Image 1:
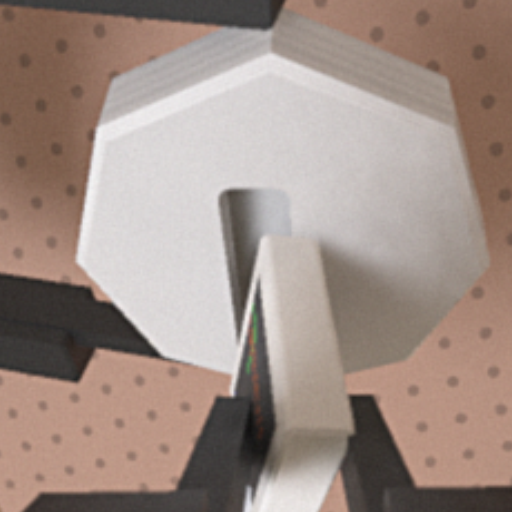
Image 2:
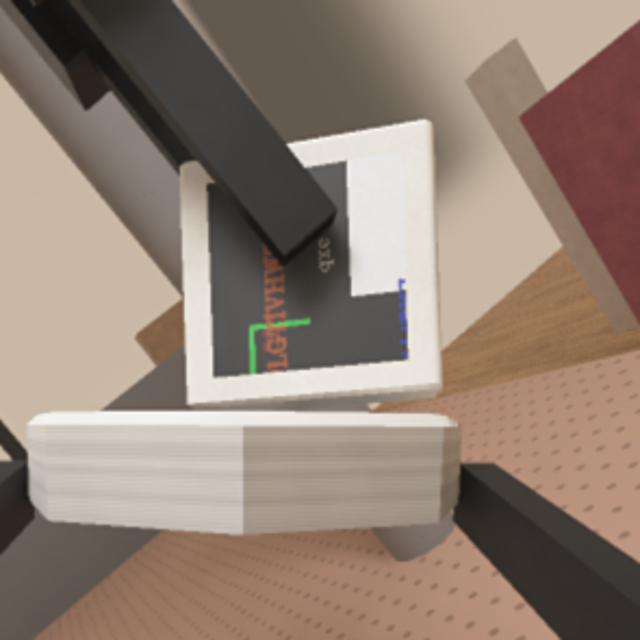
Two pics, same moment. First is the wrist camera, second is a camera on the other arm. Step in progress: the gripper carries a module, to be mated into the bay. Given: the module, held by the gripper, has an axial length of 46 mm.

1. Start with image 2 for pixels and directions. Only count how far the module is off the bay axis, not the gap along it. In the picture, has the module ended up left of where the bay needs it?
No
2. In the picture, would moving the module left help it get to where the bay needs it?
Yes
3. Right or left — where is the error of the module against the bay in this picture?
Right
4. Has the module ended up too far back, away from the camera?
Yes
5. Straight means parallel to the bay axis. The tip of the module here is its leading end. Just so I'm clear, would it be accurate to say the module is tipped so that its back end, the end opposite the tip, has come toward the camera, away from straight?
No
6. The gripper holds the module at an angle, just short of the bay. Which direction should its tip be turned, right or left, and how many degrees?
Left, 3 degrees
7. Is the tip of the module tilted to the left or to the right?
The tip is tilted to the right.
